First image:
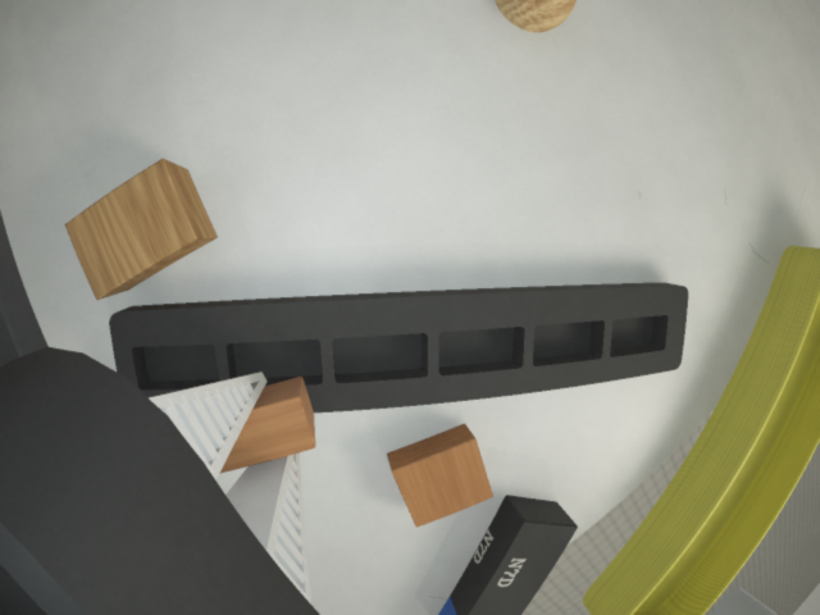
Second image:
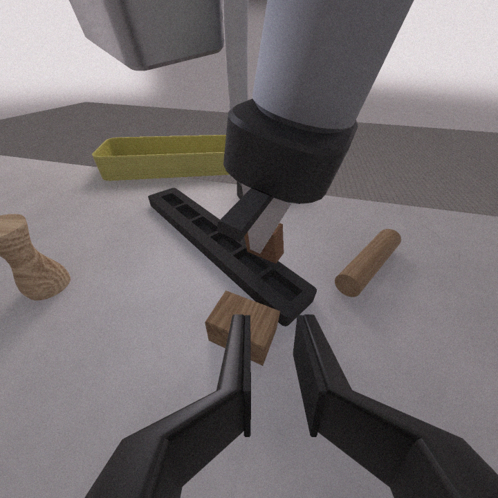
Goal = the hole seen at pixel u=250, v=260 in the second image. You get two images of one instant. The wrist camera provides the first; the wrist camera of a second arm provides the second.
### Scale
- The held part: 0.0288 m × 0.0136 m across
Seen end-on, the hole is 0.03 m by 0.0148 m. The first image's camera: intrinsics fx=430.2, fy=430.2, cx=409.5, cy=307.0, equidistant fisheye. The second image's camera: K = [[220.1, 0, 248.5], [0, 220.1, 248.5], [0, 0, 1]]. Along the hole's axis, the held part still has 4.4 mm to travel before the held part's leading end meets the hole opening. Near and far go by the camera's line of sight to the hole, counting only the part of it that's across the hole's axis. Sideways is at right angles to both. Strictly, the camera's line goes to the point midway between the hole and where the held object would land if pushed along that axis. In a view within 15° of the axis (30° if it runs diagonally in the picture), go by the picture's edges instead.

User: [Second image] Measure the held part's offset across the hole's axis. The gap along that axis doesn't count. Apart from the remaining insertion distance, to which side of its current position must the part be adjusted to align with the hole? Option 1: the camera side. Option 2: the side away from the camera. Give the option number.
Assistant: 1

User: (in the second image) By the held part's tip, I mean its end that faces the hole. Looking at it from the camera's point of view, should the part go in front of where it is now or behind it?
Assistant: front
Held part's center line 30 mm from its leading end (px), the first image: (252, 436)
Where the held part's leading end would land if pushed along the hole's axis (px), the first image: (266, 403)

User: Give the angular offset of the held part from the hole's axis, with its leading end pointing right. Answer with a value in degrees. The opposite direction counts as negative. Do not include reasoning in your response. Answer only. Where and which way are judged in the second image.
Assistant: 9.0
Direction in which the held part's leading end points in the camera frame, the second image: [0.14, 0.69, 0.71]
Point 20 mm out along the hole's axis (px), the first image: (265, 386)
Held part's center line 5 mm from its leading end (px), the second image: (264, 248)
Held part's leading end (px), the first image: (264, 408)
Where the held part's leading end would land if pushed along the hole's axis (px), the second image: (264, 256)
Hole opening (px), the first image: (274, 364)

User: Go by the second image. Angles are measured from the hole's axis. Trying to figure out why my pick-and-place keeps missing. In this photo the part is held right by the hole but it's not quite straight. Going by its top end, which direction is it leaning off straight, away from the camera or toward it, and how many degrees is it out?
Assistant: Toward the camera, 5.1°
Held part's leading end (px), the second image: (265, 252)

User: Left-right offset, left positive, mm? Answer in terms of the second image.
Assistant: -11.7 mm

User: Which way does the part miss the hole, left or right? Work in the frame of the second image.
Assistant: right

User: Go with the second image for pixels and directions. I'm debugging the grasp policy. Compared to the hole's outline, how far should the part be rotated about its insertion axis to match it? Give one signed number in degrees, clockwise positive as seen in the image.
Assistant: 12.3°

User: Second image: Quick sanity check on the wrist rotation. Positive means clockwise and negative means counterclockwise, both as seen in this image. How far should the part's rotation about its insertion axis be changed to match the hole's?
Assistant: 12.3°

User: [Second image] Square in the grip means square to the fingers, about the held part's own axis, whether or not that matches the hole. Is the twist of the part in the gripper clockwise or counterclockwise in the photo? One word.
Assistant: clockwise

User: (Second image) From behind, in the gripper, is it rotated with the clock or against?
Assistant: with
